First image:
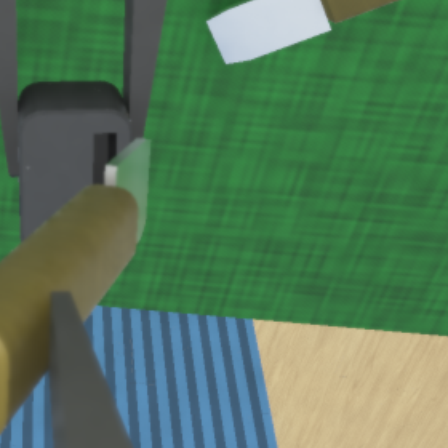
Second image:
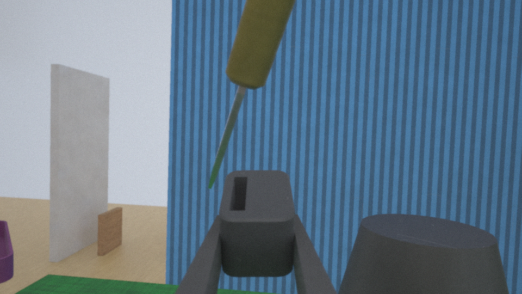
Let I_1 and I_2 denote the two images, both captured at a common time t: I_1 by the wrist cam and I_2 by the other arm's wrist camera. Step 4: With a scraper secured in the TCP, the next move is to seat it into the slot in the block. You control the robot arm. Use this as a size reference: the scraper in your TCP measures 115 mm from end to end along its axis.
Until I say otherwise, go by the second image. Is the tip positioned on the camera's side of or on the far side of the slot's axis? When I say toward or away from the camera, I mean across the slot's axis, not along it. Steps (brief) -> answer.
The second image: tip at (214, 172), slot at (239, 192)
The first image: tip at (145, 181), slot at (104, 184)
Let g be the gap along the axis, d the offset away from the second image's camera, and s the offset to the right in the second image
s ≈ -8.7 mm
In the second image it looks 7.4 mm out along the axis: 0.87 g + 0.49 d + 0.02 s = 7.4
In the first image it looks 1.4 mm out along the axis: 0.39 g + 0.91 d - 0.11 s = 1.4
Solving: g = 11.1 mm, d = -4.3 mm
Answer: camera's side

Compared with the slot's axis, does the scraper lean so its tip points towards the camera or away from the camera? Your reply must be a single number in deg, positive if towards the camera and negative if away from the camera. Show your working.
If it were straight, the scraper would be seen about 64° from end-on
It's seen about 54° from end-on
Its rear end leans 64 - 54 = 10° towards the camera, so its tip points away from the camera
Answer: -10

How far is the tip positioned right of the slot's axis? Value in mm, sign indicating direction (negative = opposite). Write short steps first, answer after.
Tip at (214, 172), slot at (239, 192)
Gap along the axis ≈ 11.0 mm
Pushed straight in, it lands at (216, 199)
Its miss has a component of 23.5 px left
Scale that way ≈ 2.7 px/mm
Offset = 23.5 / 2.7 = 8.7 mm
Answer: -8.7

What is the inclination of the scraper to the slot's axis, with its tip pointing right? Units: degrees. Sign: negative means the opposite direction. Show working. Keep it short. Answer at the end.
Tip at (214, 172)
50 mm back along its center line: (259, 35)
If it were straight, that would be at (205, 22)
The difference has a component of 52.5 px right
At about 3.43 px/mm, that's 52.5 / 3.43 = 15.3 mm
Its rear end leans asin(15.3 / 50) = 18° that way, so its tip points left
Answer: -18
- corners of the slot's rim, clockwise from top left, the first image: (93, 133), (117, 132), (115, 233), (92, 233)
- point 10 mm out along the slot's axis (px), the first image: (108, 201)
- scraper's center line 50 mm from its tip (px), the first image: (89, 242)
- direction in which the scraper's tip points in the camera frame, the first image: [0.35, -0.19, 0.92]
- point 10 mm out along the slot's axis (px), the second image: (238, 168)
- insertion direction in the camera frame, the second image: [0.01, 0.93, 0.38]
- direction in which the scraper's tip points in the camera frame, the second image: [-0.32, 0.81, 0.49]
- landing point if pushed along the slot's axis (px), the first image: (139, 163)
